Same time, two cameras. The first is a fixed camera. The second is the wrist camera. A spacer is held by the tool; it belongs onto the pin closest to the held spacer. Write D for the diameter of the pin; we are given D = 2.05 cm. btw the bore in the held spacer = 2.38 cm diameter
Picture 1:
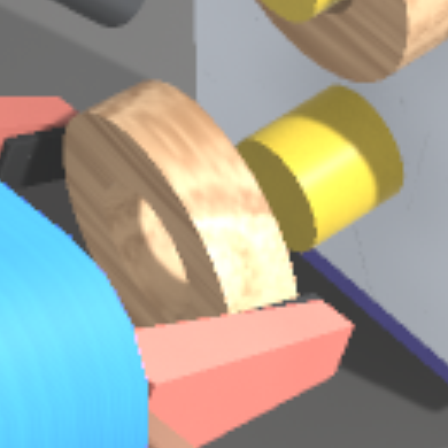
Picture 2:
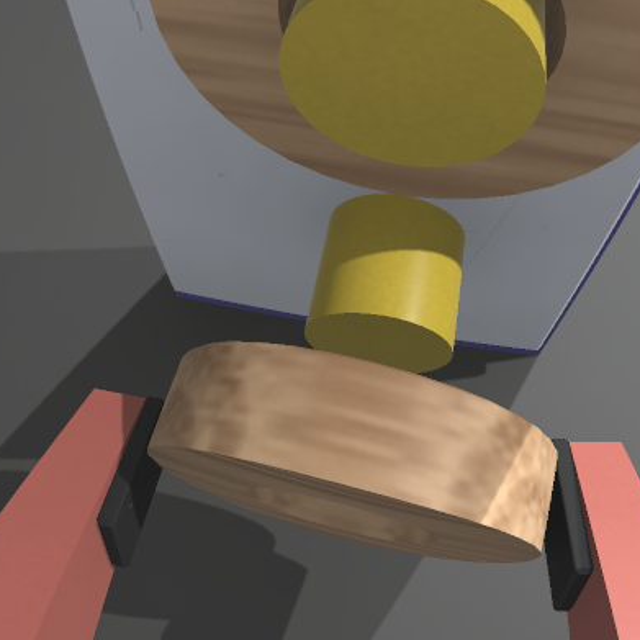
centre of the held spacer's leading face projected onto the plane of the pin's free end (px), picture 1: [274, 177]
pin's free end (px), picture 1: [274, 196]
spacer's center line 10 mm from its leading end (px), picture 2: [344, 501]
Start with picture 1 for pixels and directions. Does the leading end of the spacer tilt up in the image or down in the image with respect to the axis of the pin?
down
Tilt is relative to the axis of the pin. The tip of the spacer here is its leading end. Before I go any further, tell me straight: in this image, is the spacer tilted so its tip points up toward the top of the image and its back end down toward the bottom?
No
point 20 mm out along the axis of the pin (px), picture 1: [176, 257]
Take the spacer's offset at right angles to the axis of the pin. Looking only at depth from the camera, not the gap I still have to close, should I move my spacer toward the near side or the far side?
Toward the far side.
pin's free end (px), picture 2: [378, 346]
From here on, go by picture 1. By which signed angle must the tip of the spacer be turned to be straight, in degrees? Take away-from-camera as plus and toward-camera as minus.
+4°
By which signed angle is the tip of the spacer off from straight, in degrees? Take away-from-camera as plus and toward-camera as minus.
-4°
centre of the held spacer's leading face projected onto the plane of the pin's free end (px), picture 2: [380, 333]
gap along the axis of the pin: 12.8 mm
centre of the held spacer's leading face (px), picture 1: [211, 217]
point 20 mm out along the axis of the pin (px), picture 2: [354, 487]
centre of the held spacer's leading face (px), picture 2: [364, 426]
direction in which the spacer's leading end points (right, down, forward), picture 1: [0.80, -0.41, 0.44]
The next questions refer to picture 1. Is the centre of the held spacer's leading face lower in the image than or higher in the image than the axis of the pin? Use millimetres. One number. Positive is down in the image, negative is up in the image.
-2.4
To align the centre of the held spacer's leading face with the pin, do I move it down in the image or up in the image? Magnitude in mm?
down, 2.4 mm
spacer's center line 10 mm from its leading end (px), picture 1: [158, 245]
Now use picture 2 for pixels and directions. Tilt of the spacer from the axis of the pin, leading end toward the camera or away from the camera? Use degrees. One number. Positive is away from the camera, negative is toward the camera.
-1
